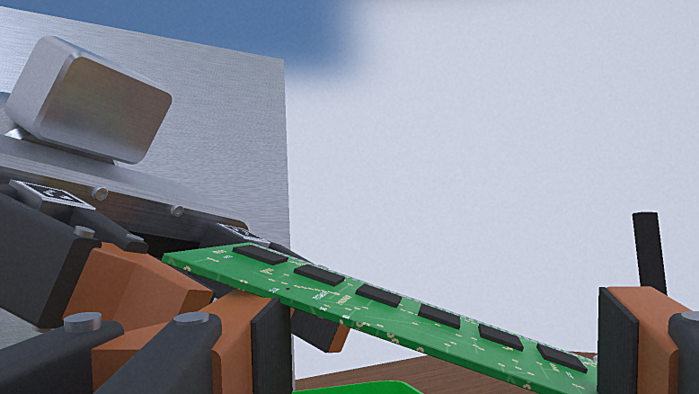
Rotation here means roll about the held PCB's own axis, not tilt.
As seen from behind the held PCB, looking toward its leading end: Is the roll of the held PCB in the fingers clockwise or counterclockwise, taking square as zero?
Clockwise
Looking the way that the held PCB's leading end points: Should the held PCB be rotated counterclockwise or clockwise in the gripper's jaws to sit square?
Counterclockwise
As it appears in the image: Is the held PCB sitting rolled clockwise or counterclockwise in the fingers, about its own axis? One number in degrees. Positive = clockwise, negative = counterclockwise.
19
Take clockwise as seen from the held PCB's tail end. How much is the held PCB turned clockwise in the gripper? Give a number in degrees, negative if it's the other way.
19
